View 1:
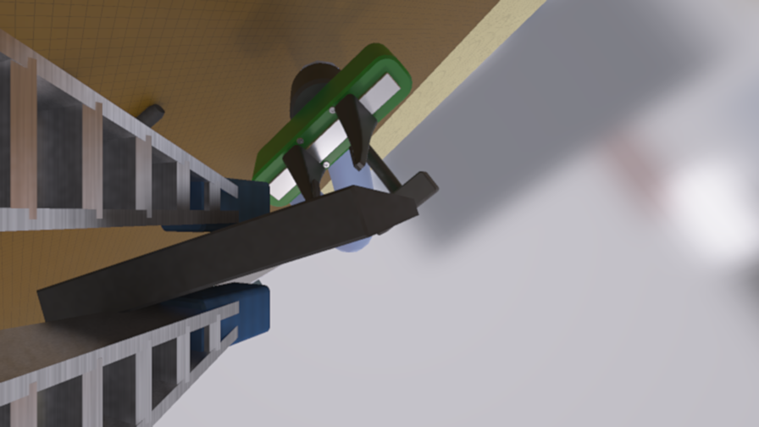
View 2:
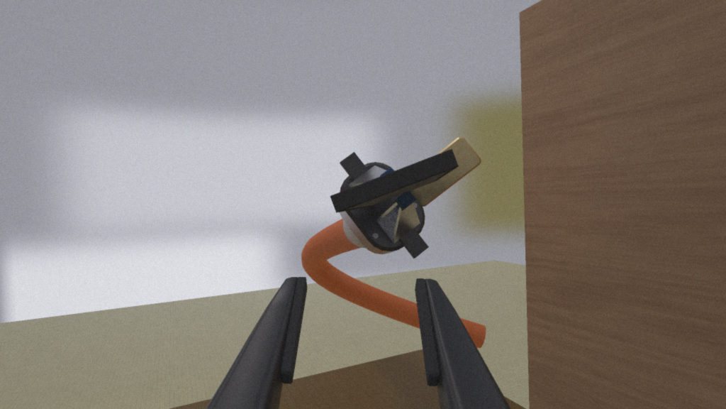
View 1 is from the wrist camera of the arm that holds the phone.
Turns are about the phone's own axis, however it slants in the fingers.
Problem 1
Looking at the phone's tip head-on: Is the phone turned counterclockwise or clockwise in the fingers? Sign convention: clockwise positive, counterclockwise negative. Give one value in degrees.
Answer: +17.5
